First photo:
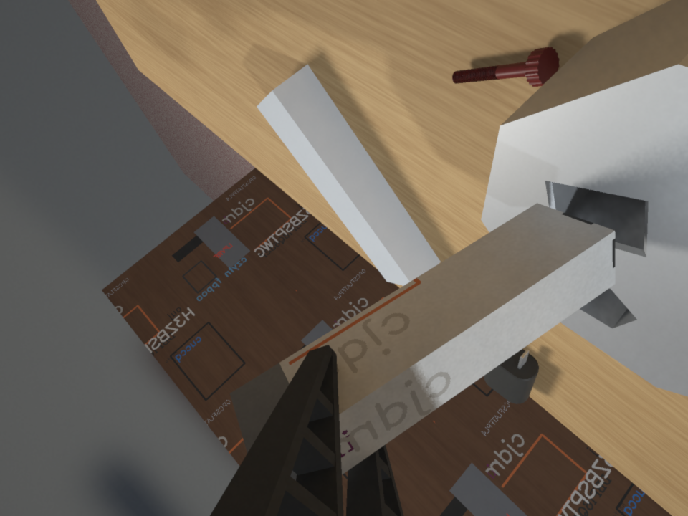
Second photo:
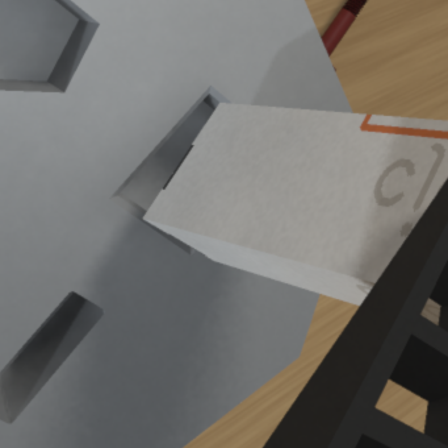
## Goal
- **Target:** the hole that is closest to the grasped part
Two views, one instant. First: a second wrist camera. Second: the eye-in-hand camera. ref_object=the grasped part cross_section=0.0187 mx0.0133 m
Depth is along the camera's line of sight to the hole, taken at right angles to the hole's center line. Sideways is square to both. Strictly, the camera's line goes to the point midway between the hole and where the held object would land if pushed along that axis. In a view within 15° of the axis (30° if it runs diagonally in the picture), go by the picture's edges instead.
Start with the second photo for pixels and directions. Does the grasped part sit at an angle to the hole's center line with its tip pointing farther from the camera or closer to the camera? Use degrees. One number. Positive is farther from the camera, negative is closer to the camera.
-8

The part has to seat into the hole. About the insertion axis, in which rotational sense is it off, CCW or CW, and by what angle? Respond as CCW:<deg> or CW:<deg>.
CCW:4

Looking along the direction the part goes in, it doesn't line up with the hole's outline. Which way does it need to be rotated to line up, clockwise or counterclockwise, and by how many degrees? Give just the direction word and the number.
clockwise 4

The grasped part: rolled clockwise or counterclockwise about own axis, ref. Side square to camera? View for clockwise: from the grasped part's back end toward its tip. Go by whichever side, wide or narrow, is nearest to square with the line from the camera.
clockwise

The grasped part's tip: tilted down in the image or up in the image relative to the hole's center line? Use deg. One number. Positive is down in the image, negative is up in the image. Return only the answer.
10

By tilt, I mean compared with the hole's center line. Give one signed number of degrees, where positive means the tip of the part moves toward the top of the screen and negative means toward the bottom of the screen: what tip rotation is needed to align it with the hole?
10

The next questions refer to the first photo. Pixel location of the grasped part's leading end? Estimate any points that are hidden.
[574, 241]

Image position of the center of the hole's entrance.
[594, 217]

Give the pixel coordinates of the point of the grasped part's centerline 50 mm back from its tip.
[379, 369]

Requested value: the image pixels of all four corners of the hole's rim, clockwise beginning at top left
[549, 184], [642, 203], [641, 252], [555, 228]

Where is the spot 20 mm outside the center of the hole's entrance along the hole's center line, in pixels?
[540, 279]

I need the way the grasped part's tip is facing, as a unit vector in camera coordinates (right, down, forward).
[0.85, -0.50, 0.19]

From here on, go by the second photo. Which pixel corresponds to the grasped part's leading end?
[217, 181]

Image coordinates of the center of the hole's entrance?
[201, 169]

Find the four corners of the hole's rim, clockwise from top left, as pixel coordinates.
[211, 93], [273, 145], [191, 246], [119, 196]

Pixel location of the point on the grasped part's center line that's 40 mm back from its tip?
[403, 217]

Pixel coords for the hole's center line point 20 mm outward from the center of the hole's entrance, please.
[246, 197]

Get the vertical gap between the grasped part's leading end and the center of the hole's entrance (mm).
8.0 mm

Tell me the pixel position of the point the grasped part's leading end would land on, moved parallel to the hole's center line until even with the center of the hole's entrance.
[200, 170]

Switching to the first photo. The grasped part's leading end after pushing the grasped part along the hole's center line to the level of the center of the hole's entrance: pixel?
[594, 217]

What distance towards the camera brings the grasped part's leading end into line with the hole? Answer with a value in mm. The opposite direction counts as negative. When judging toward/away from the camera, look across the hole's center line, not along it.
-0.1
